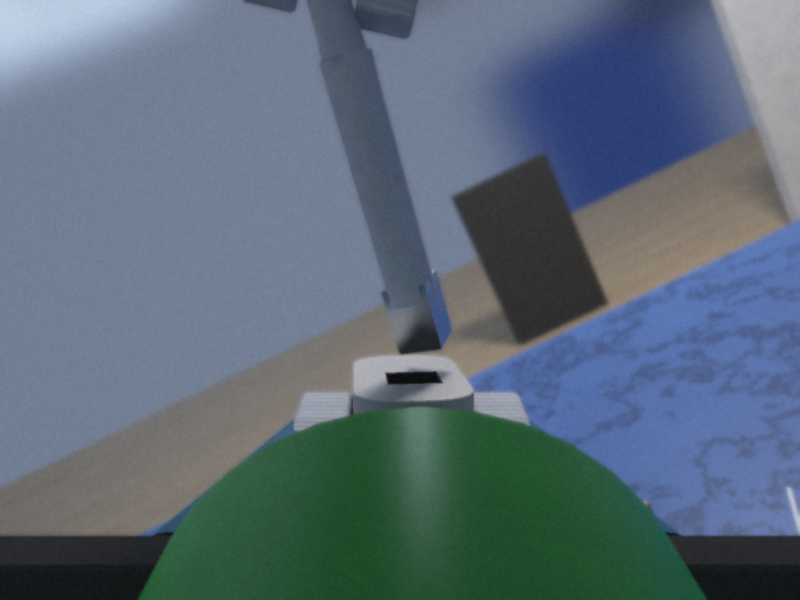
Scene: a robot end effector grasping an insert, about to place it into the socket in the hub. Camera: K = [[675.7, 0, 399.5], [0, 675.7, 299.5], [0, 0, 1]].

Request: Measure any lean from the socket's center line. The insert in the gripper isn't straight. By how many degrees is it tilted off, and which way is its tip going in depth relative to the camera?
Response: 12°, tip away from the camera
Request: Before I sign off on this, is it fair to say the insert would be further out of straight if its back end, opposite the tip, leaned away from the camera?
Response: No
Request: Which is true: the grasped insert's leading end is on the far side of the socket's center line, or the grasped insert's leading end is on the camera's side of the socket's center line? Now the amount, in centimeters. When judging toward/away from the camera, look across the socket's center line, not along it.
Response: Far side, 0.6 cm
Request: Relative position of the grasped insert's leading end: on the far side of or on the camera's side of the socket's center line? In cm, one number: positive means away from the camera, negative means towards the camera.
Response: 0.6
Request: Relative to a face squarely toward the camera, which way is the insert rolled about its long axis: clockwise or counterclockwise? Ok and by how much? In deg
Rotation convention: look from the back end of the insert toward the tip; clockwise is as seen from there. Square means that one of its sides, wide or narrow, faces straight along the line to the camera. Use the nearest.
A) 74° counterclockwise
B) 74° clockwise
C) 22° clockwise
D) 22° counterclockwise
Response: C
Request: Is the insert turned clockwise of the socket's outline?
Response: Yes.
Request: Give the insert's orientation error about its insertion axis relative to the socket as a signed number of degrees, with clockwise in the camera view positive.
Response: 24°
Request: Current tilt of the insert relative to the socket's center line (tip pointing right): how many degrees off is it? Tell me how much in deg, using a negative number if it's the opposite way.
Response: 14
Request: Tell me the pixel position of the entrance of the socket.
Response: (413, 377)
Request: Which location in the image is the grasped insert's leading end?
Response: (426, 342)
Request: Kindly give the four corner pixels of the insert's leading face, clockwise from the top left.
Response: (413, 336), (451, 331), (441, 349), (401, 354)
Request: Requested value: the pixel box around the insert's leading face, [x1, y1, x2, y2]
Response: [401, 331, 451, 354]
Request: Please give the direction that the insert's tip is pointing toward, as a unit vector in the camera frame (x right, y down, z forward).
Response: [0.27, 0.91, 0.31]
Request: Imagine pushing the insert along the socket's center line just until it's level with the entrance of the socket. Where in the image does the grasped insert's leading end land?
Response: (426, 370)
